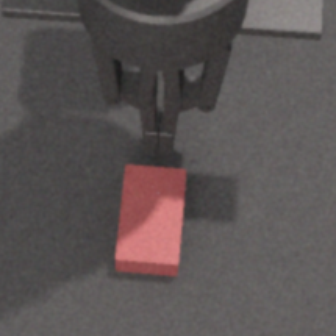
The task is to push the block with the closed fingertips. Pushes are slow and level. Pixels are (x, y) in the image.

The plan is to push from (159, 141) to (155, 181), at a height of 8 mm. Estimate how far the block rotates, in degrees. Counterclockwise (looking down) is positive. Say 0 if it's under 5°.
0
